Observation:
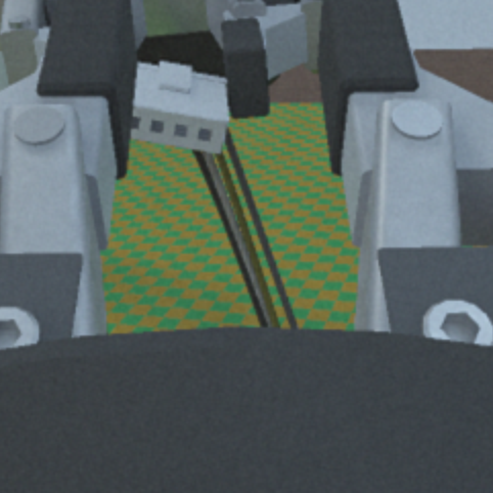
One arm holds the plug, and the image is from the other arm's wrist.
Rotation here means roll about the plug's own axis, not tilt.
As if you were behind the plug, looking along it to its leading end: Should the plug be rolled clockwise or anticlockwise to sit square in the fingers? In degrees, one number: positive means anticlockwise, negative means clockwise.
-17
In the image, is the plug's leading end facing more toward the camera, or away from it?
Toward
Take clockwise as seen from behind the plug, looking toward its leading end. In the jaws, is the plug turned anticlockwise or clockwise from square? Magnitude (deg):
17 degrees anticlockwise
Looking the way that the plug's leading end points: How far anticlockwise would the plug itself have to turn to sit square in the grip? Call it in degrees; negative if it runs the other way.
-17
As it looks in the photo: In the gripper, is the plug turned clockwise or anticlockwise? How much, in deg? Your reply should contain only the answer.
17 degrees clockwise
